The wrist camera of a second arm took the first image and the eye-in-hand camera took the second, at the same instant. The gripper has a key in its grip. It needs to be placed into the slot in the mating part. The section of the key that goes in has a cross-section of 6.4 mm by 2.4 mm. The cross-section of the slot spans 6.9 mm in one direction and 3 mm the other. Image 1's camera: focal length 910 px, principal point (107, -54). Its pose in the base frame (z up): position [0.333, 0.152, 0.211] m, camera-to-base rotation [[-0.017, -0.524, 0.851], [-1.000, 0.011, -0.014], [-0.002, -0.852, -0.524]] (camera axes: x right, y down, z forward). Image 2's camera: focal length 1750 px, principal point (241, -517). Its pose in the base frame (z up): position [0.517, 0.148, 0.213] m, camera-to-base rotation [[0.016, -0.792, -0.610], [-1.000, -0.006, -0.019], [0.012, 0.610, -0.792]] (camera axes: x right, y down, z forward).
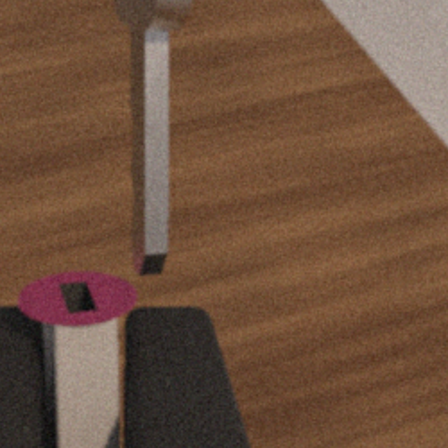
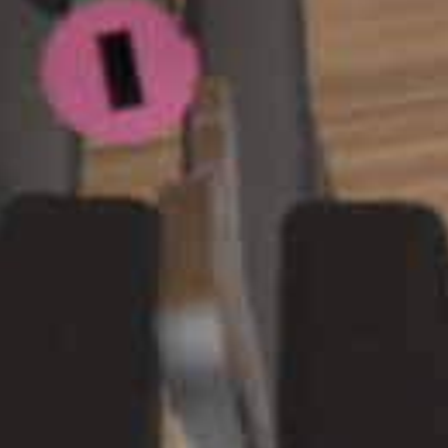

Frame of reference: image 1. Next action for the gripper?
Move the key 7 mm left. Then guide it straight in.
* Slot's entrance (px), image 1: (77, 297)
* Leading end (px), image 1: (147, 271)
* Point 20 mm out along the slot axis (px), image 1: (72, 106)
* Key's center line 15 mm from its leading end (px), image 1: (147, 126)
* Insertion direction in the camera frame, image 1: [0.02, 1.00, 0.07]
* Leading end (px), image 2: (211, 87)
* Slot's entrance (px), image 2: (120, 70)
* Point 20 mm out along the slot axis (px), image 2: (102, 216)
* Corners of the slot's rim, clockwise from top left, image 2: (93, 33), (130, 27), (146, 106), (110, 112)
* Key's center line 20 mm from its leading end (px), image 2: (214, 230)
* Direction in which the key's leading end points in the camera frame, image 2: [-0.03, -0.14, 0.99]
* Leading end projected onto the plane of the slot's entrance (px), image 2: (211, 70)
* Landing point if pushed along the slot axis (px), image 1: (148, 295)
